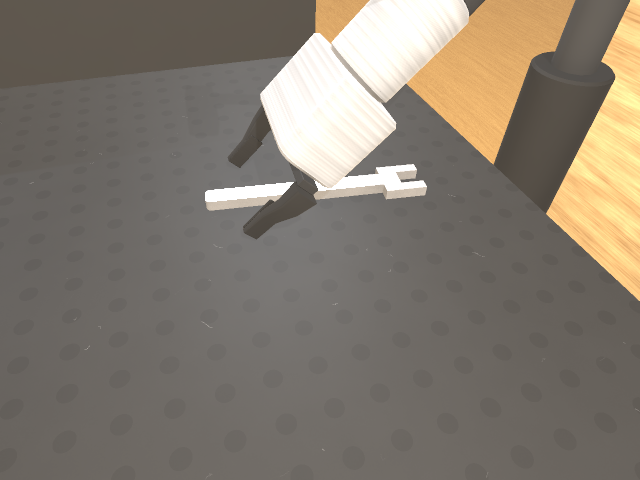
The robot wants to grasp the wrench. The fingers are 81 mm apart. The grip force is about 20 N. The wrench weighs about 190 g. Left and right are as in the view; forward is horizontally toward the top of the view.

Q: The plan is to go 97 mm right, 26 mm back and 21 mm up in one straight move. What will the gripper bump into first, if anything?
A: Nothing
